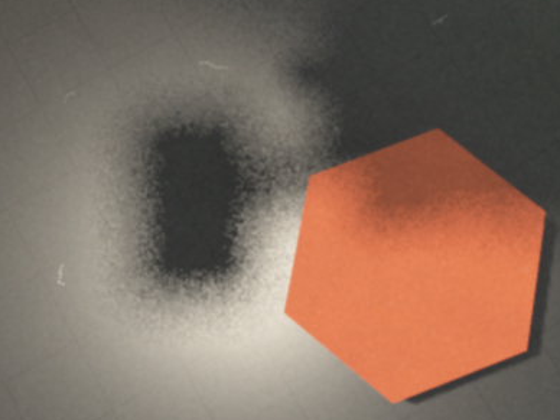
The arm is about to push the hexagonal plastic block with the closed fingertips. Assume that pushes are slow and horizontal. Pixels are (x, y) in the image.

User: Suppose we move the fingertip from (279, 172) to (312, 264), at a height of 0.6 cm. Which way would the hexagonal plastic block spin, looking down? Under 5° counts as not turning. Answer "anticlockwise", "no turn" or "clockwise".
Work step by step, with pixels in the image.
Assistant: In the image, it goes mostly down.
The center of mass is at (417, 264).
The push's line passes left of the center of mass.
Pushing down, left of the center of mass, turns it counterclockwise.
Answer: anticlockwise
